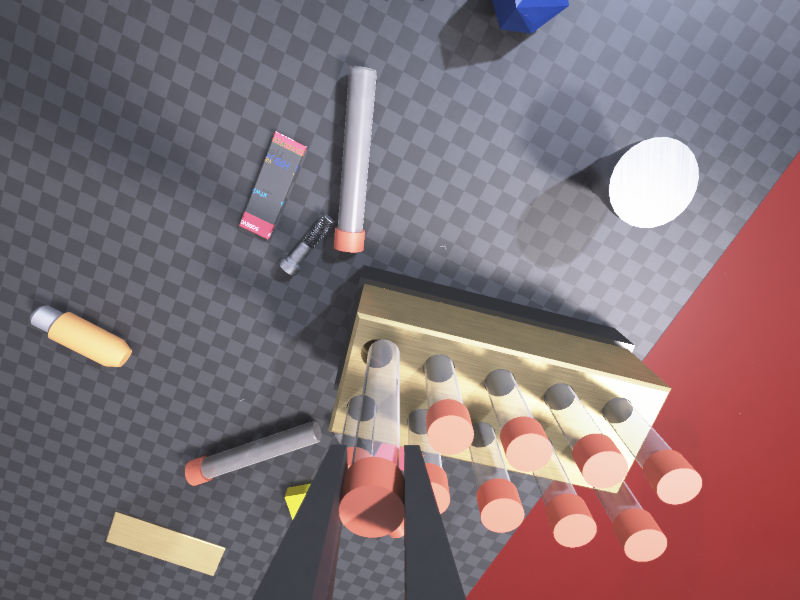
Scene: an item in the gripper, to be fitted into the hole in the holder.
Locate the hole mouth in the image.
(376, 353)
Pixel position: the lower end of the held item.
(383, 352)
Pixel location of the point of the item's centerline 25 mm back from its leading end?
(381, 381)
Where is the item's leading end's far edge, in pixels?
(382, 365)
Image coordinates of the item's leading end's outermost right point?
(397, 354)
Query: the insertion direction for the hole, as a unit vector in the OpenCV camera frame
[0.00, -0.33, 0.95]
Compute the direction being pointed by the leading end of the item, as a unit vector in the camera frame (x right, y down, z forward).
[0.00, -0.33, 0.95]
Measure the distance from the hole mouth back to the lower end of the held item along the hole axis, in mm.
6
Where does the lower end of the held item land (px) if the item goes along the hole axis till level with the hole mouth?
(384, 347)
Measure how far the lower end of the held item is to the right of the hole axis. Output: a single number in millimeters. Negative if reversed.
3
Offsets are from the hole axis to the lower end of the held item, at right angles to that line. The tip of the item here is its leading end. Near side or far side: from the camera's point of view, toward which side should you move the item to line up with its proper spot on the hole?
Far side
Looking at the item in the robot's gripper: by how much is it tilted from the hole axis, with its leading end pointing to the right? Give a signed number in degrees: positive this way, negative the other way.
0
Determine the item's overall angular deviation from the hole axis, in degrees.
0
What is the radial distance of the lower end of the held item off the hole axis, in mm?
5
